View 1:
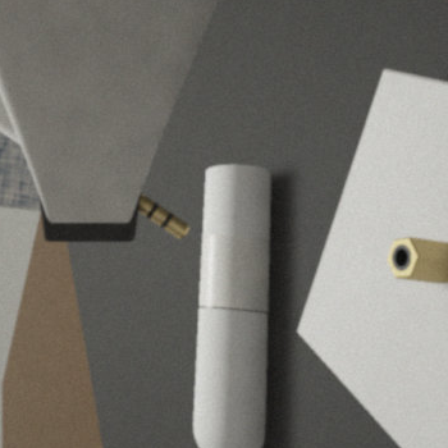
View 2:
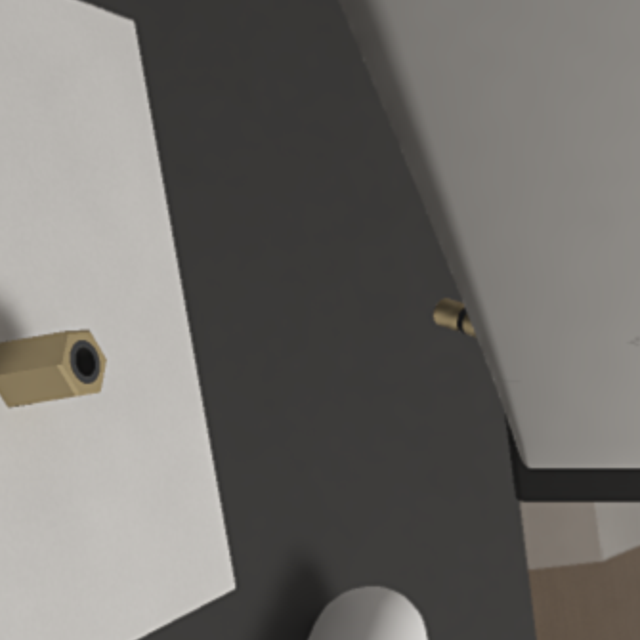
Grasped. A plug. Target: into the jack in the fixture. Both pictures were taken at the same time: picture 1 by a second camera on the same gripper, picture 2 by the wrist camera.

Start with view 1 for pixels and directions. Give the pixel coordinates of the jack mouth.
(401, 257)
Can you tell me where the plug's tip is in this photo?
(186, 233)
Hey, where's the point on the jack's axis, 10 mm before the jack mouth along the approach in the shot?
(361, 252)
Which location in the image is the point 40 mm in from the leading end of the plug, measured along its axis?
(25, 125)
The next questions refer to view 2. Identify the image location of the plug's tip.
(440, 310)
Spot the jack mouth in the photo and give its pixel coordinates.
(85, 361)
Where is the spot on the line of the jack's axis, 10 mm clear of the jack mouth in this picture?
(151, 350)
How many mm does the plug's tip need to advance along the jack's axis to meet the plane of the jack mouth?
49.7 mm
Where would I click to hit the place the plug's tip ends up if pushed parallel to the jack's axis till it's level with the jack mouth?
(94, 370)
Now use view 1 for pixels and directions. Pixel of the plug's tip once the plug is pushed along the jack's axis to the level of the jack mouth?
(395, 261)
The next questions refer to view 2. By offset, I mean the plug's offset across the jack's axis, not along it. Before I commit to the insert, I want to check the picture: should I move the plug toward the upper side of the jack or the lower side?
Move it toward the upper side in the picture.
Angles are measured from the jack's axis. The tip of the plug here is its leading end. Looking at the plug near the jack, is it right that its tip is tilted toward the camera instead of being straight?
No
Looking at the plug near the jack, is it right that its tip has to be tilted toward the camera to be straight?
Yes
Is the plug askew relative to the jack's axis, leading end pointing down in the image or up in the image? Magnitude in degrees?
up, 21 degrees
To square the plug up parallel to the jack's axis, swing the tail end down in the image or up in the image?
up
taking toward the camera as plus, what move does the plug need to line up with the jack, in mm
+1.5 mm
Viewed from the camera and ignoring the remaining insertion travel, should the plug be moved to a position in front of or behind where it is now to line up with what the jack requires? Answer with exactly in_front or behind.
in_front
